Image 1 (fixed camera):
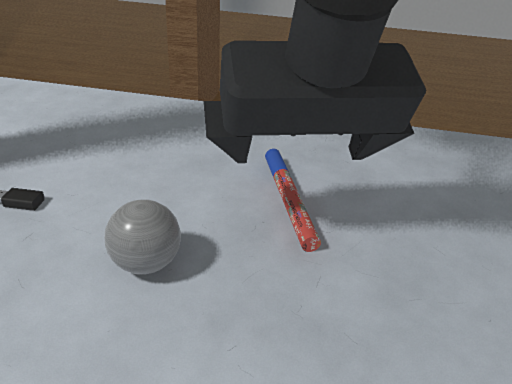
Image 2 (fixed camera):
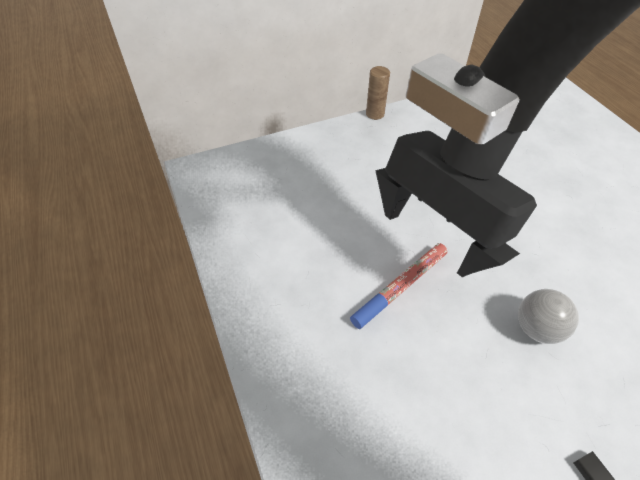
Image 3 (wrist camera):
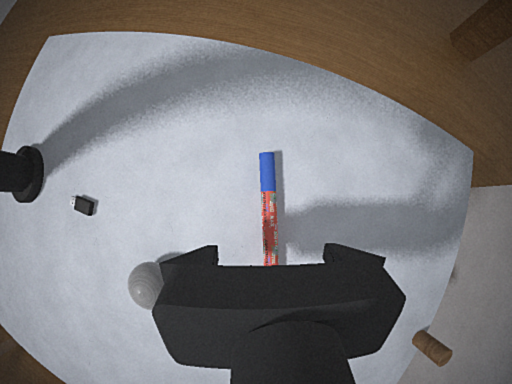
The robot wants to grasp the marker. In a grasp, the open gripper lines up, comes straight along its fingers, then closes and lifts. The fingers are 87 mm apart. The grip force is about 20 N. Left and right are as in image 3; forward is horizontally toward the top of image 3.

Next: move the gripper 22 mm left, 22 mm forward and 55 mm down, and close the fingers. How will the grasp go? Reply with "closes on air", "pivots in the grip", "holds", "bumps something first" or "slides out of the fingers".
holds

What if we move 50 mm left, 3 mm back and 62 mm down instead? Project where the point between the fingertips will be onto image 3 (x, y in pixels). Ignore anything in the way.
[220, 242]

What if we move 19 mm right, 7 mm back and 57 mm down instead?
[284, 246]

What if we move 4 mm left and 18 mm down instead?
[265, 248]

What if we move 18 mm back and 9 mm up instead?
[272, 277]
